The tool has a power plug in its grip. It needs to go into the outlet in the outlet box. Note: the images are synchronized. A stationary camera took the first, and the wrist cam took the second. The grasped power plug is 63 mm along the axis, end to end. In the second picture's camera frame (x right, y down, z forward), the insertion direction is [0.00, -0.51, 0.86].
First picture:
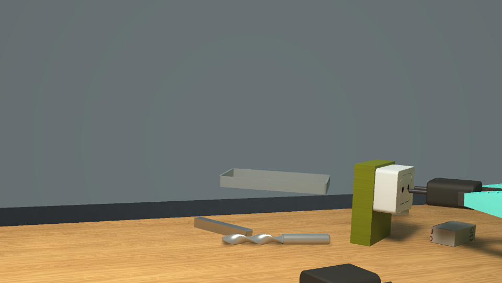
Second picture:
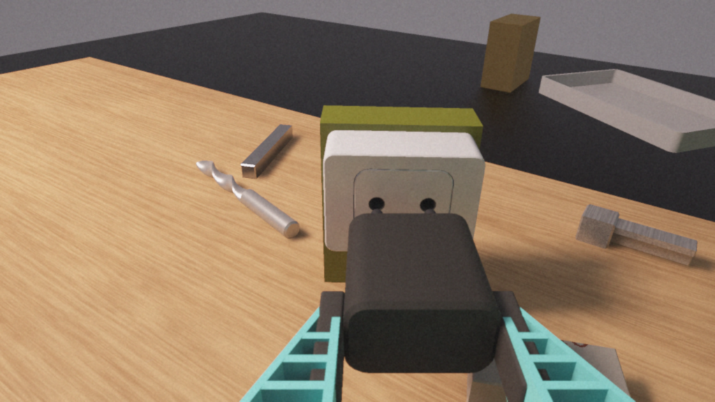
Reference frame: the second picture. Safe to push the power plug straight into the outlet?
Yes. It's lined up and straight, so push it straight in.

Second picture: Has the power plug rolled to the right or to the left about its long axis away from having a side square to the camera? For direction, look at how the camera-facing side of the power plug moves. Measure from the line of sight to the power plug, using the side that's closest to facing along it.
right
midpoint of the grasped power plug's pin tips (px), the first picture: x=411, y=189
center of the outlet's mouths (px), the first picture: x=405, y=188
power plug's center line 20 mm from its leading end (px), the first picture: x=432, y=191
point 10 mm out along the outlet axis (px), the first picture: x=415, y=189
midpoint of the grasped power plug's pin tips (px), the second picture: x=403, y=213
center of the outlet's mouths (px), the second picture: x=402, y=204
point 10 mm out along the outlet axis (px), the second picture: x=404, y=219
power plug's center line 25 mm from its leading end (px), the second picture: x=408, y=253
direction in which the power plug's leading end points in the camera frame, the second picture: [0.00, -0.48, 0.88]
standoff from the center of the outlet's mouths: 6 mm
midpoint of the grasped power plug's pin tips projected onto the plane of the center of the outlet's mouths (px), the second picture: x=402, y=204
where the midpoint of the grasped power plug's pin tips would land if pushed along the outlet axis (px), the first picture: x=405, y=188
